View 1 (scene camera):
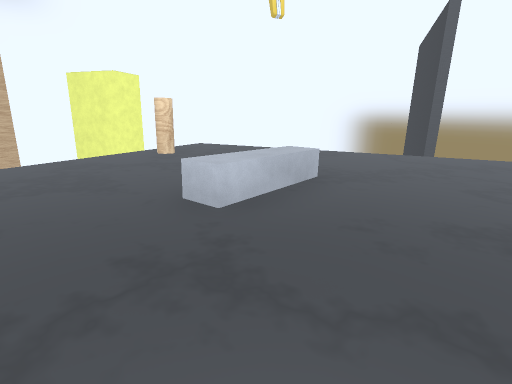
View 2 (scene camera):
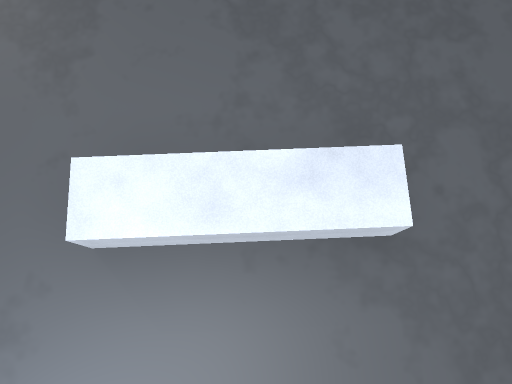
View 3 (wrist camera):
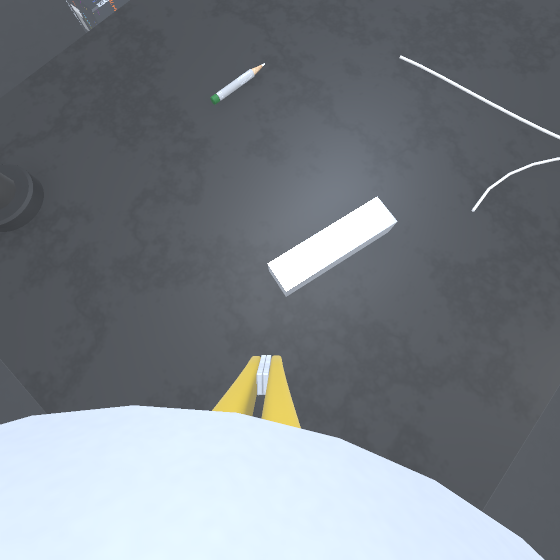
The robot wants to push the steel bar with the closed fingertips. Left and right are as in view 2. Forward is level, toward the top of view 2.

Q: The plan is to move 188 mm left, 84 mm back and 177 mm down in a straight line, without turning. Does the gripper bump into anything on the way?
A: Yes.
